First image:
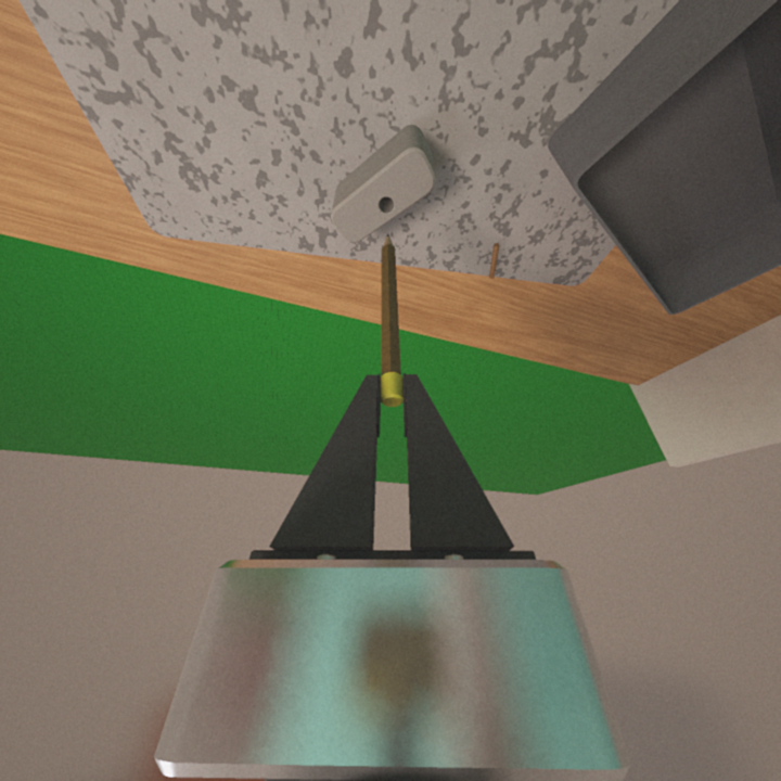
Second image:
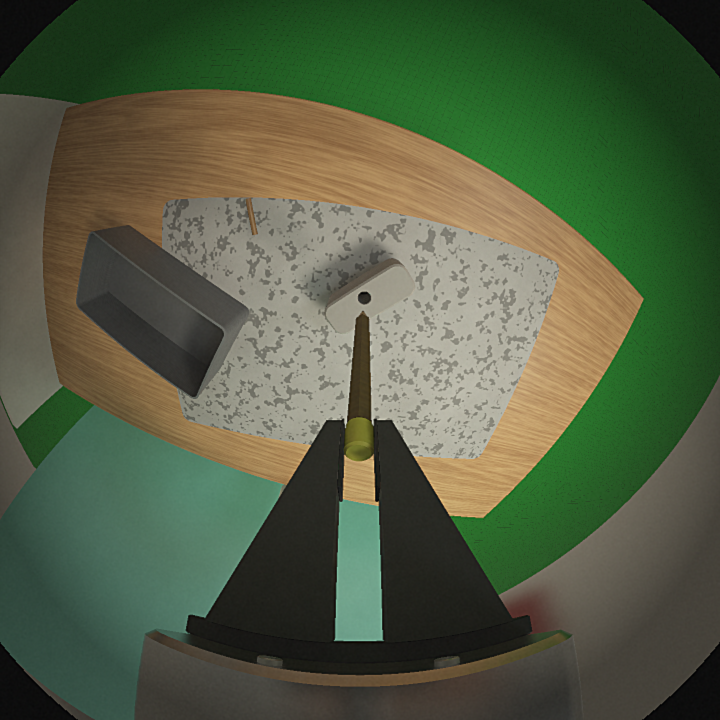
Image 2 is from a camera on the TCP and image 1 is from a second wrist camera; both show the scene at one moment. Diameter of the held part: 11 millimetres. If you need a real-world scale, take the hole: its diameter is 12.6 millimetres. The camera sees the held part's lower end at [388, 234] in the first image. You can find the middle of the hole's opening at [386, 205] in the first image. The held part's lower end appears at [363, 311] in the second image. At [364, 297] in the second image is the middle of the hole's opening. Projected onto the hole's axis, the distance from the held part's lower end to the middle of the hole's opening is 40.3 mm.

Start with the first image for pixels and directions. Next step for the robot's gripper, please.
Swing the held part's tail end 2.2° farther from the camera, pivoting on its leading end. Shift the held part 0.2 cm left. Then push it straight in.
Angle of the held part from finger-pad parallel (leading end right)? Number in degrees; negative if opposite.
-1.1
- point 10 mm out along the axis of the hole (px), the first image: [386, 212]
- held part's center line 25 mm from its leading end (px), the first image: [388, 254]
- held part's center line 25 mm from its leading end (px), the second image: [362, 323]
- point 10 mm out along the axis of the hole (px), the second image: [364, 300]
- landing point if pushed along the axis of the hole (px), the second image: [362, 297]
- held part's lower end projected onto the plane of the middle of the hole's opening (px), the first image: [388, 205]
